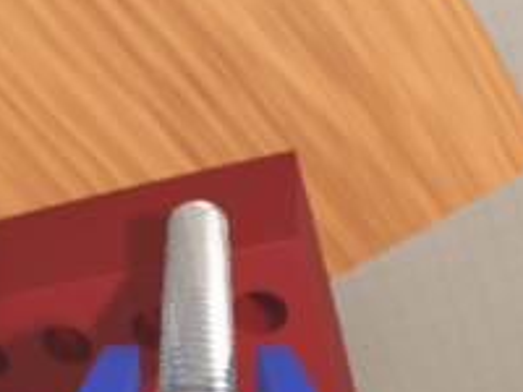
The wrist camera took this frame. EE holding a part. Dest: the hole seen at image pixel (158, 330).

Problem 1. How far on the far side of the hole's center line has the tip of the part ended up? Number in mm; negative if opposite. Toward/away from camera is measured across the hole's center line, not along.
-43

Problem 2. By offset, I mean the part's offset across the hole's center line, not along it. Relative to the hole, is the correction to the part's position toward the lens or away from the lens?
Away from the lens

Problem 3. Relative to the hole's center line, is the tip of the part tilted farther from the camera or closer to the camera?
Closer
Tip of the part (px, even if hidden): (197, 224)
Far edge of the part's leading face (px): (192, 245)
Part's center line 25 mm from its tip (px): (197, 288)
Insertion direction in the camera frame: [0.08, -0.59, 0.81]
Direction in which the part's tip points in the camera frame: [-0.03, -0.65, 0.76]
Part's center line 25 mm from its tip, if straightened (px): (186, 282)
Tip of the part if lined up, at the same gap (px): (156, 336)
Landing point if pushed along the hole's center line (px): (198, 219)
